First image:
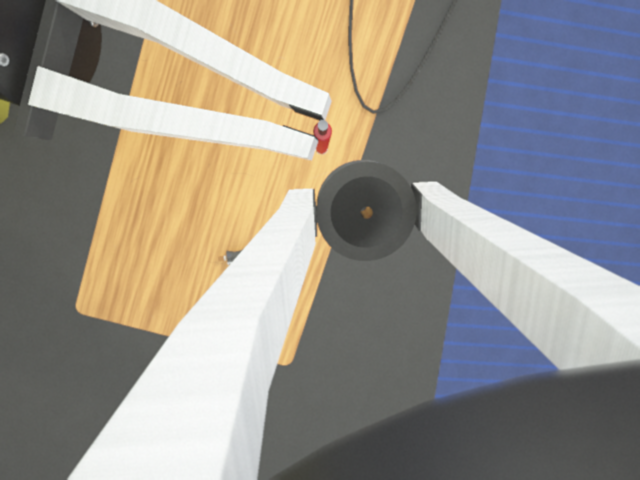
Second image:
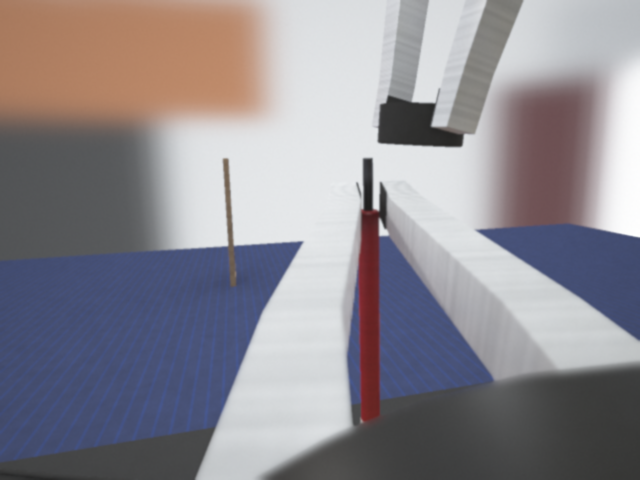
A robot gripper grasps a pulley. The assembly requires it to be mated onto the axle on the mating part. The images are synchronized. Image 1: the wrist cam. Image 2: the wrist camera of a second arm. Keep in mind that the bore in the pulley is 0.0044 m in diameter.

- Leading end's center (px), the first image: [361, 205]
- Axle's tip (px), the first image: [323, 125]
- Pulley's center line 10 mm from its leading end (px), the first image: [364, 209]
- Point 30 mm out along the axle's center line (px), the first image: [323, 112]
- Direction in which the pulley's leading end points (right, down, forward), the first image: [-0.03, -0.21, 0.98]
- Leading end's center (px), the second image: [418, 145]
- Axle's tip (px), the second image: [367, 157]
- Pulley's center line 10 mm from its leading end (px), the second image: [421, 121]
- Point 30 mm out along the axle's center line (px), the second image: [366, 73]
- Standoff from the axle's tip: 2.2 mm
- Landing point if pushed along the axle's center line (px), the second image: [418, 150]
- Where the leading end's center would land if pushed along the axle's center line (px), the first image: [361, 205]
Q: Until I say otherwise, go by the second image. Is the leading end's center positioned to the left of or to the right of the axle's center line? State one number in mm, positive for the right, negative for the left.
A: 20.5
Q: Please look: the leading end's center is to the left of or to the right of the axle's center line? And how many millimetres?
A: 20.5 mm right
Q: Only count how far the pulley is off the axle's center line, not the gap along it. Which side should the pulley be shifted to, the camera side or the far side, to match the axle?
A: The camera side, 29.0 mm.
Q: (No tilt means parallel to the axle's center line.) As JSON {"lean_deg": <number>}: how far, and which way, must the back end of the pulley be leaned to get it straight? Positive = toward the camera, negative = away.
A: {"lean_deg": 3}
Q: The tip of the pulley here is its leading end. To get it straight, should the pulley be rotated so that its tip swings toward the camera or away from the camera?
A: Away from the camera
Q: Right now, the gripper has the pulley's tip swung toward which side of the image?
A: Left
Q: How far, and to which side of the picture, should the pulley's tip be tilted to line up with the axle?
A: 4° to the right
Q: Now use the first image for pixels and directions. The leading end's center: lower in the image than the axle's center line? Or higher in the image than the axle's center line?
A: Lower
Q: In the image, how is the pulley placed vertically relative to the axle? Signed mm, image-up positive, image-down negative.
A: -32.0 mm
